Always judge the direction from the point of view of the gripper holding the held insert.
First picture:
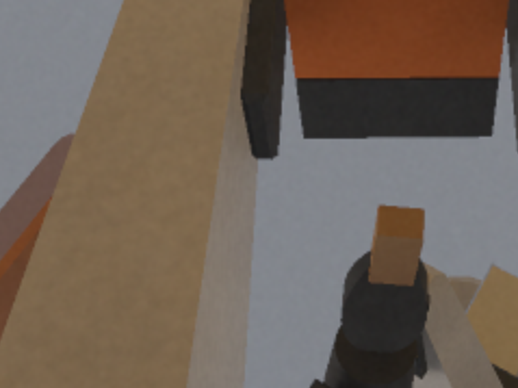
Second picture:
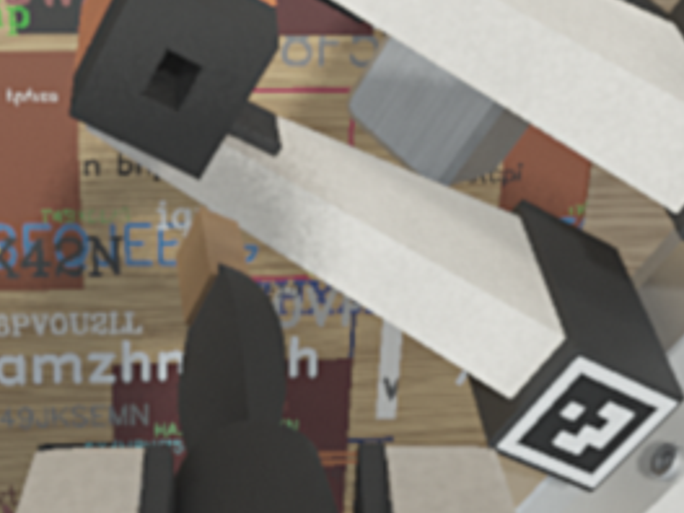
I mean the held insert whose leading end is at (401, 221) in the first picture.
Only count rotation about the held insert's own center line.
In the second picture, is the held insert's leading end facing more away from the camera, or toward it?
Away

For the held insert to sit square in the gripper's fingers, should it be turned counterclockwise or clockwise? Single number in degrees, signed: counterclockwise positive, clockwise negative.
27

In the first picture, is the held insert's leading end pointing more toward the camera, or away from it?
Toward
